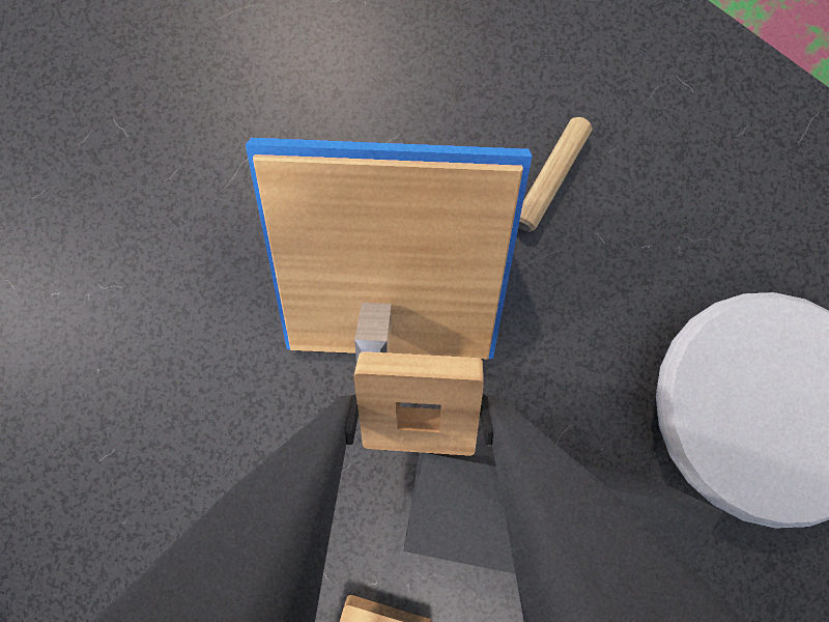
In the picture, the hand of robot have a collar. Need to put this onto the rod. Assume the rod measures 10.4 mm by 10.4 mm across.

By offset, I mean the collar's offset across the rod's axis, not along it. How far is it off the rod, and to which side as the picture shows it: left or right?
16 mm to the right

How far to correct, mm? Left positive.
16 mm

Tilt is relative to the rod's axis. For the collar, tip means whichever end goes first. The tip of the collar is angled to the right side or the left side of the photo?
It is angled to the right side.

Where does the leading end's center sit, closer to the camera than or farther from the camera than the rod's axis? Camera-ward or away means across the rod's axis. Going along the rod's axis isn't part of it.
Closer

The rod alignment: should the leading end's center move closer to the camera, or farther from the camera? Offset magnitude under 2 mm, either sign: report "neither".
Farther

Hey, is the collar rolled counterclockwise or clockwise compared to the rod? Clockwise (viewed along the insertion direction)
Counterclockwise

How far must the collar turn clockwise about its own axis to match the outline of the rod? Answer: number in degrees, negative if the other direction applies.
2.0

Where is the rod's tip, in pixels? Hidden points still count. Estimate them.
[370, 356]

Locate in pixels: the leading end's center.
[420, 394]

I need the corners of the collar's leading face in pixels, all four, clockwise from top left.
[358, 350], [483, 357], [473, 432], [367, 426]

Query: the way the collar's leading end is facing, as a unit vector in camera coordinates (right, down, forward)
[0.08, -0.64, 0.76]

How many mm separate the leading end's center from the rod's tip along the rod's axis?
18 mm

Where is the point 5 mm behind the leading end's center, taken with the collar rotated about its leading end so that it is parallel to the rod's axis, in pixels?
[419, 408]

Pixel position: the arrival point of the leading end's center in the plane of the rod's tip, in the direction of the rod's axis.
[421, 351]

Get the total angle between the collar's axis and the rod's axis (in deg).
2.6°
